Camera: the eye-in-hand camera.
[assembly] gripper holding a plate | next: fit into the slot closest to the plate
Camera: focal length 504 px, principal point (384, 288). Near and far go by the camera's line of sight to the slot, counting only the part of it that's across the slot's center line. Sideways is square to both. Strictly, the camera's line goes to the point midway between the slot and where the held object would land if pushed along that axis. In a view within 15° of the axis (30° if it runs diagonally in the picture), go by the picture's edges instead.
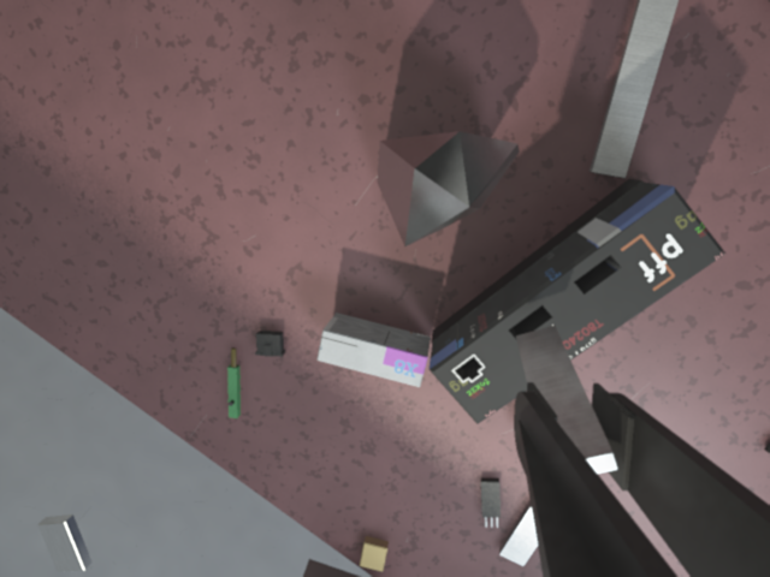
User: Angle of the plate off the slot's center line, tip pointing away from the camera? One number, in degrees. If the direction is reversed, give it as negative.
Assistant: -2

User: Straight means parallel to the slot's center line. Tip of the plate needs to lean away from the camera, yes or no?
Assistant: Yes

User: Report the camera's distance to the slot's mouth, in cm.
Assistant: 23.8 cm

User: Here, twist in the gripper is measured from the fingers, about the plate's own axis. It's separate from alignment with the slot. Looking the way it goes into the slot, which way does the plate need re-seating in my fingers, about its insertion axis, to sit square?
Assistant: Clockwise

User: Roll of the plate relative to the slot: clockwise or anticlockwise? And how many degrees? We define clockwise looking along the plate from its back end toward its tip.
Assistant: 21° clockwise

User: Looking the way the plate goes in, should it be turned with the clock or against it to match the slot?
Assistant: Against it

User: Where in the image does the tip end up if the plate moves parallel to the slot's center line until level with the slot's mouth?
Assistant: (532, 326)

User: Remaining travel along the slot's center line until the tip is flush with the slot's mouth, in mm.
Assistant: 12.3 mm

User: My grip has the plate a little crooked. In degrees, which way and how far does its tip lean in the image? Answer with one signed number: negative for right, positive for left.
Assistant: -2°

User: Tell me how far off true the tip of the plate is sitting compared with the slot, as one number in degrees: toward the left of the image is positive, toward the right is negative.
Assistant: -2°

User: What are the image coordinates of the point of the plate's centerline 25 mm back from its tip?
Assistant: (545, 361)

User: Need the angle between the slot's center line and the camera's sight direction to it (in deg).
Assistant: 20

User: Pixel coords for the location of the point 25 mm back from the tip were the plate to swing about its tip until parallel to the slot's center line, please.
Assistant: (546, 358)

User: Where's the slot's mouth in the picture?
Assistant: (530, 323)
